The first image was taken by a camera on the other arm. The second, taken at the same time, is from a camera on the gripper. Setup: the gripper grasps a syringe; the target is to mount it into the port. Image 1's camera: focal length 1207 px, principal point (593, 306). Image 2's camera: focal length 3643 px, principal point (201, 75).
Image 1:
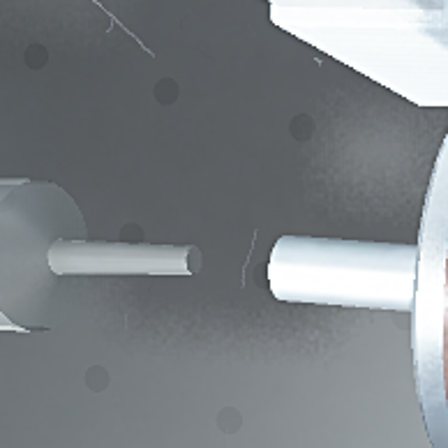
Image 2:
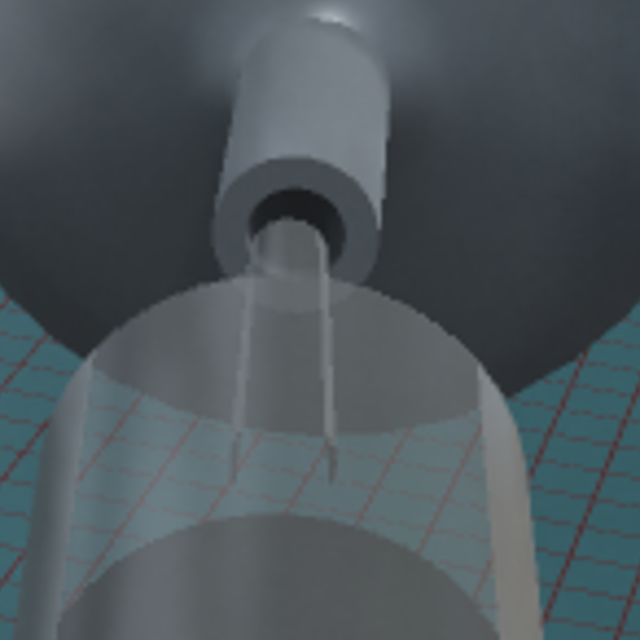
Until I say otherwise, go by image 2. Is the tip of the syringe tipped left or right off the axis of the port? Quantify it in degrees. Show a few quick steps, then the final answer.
Tip at (288, 253)
30 mm back along its center line: (279, 571)
If it were straight, that would be at (250, 537)
The difference has a component of 33.9 px right
At about 24.54 px/mm, that's 33.9 / 24.54 = 1.4 mm
Its tail end leans asin(1.4 / 30) = 3° that way, so its tip points left
=> 3° left
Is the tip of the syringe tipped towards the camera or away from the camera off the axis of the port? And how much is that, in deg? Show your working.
If it were straight, the syringe would be seen about 23° from end-on
It's seen about 25° from end-on
Its tail end leans 25 - 23 = 2° away from the camera, so its tip points towards the camera
=> 2° towards
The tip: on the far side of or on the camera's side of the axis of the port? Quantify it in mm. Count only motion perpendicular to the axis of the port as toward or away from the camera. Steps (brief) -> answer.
Image 2: tip at (288, 253), port at (295, 235)
Image 1: tip at (194, 260), port at (284, 267)
Let g be the gap along the axis, d the offset away from image 2's camera, and s the offset to the right in image 2
s ≈ -0.2 mm
In image 2 it looks 0.9 mm out along the axis: 0.38 g + 0.92 d = 0.9
In image 1 it looks 11.6 mm out along the axis: 0.9 g - 0.44 d - 0.03 s = 11.6
Solving: g = 11.1 mm, d = -3.6 mm
=> 3.6 mm to the camera's side
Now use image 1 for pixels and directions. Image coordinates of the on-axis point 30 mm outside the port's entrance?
(84, 252)
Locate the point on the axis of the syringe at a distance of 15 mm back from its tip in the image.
(96, 257)
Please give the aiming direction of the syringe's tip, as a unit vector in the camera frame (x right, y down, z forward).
[0.97, 0.04, -0.25]
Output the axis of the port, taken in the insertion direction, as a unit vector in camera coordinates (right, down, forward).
[0.98, 0.08, -0.21]
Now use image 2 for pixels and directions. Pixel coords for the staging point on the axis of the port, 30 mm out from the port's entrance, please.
(261, 494)
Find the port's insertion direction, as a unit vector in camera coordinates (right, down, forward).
[0.07, -0.34, 0.94]
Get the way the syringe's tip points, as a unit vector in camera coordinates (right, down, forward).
[0.03, -0.38, 0.92]
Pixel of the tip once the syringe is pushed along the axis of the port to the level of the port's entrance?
(299, 170)
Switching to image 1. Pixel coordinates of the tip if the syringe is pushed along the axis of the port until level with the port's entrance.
(272, 266)
